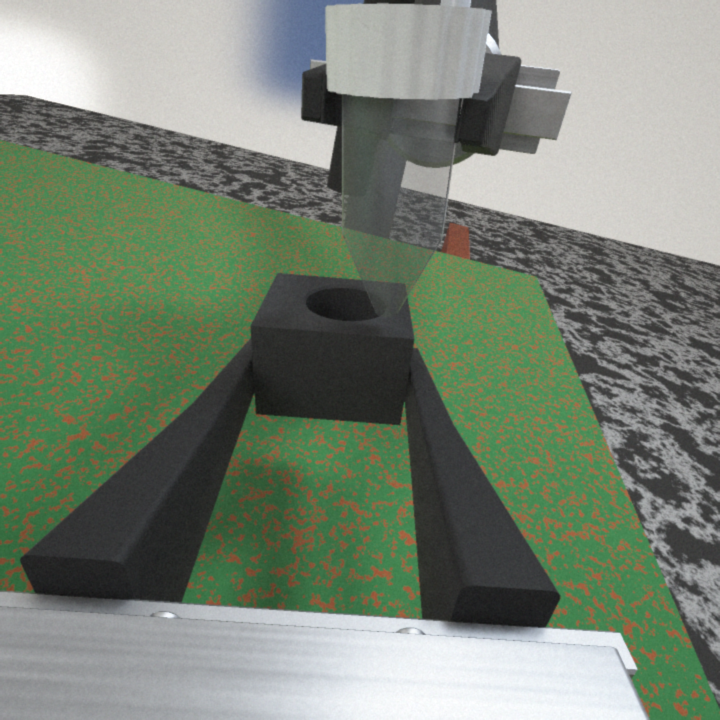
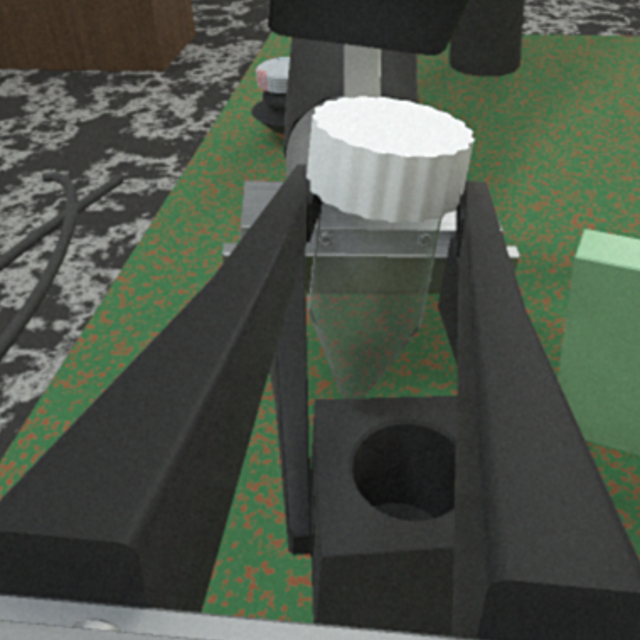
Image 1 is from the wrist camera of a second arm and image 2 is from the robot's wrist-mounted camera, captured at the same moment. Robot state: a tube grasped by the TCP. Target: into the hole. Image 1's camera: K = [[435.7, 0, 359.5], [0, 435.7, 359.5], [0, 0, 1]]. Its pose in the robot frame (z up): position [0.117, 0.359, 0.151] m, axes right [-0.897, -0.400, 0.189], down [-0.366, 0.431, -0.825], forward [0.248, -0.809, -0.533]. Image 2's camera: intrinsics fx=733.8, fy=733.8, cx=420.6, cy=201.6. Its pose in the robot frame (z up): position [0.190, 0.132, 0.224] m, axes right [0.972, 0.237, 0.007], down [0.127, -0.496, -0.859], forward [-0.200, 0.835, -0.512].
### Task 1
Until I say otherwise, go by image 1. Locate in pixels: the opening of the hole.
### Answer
(346, 301)

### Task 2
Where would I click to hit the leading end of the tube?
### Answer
(386, 311)

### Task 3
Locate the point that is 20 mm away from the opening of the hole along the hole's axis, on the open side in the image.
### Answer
(350, 240)

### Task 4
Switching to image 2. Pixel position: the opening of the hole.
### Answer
(411, 466)

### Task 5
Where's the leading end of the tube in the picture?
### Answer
(353, 391)

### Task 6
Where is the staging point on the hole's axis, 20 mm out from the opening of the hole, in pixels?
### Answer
(422, 401)

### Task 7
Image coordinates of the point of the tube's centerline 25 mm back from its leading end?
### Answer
(367, 302)

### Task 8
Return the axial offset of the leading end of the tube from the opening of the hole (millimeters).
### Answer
5.8 mm

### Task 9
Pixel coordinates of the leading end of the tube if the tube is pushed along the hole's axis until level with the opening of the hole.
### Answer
(351, 408)

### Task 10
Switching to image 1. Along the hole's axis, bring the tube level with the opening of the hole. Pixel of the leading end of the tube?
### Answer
(384, 329)

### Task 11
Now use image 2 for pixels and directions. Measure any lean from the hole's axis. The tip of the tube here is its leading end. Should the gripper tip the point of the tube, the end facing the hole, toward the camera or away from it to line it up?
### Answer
Away from it

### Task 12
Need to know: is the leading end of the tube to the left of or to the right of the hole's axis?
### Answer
left

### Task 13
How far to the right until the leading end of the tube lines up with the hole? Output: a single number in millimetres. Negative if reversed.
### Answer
15.3

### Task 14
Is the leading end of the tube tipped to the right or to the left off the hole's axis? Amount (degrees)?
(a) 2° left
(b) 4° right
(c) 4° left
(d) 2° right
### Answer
a

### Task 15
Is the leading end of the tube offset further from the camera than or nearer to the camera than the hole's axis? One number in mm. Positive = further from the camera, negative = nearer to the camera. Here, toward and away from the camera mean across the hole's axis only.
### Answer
14.6

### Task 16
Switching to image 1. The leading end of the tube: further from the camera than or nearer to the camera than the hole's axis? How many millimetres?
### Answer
nearer, 17.2 mm

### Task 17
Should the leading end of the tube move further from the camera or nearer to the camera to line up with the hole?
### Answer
further
